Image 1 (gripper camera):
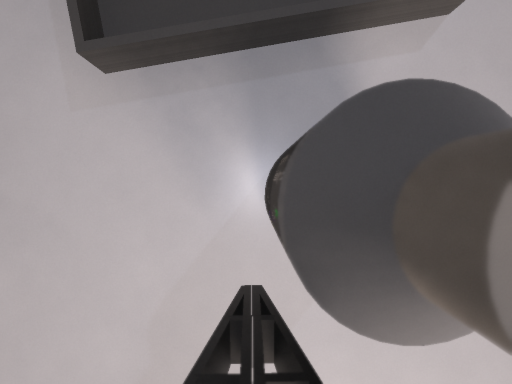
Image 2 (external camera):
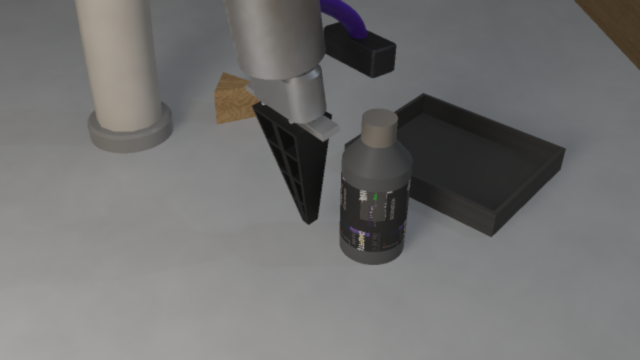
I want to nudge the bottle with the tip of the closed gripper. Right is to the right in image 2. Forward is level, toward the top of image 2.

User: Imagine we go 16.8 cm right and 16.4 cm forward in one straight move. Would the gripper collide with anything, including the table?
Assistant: Yes.
